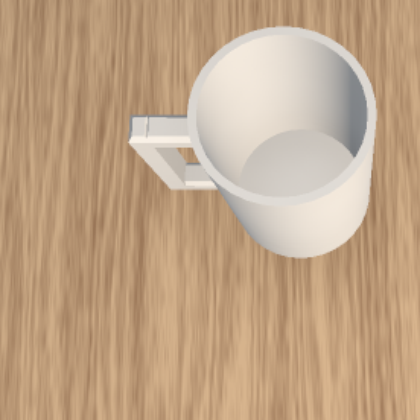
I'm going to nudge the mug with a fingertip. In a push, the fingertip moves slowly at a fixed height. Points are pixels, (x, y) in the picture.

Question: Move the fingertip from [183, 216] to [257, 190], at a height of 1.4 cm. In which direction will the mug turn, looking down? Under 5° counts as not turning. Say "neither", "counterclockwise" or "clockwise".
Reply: neither

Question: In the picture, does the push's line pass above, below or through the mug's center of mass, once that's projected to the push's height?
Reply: Through it

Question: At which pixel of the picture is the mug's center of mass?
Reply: [281, 163]

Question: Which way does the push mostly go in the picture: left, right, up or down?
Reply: right
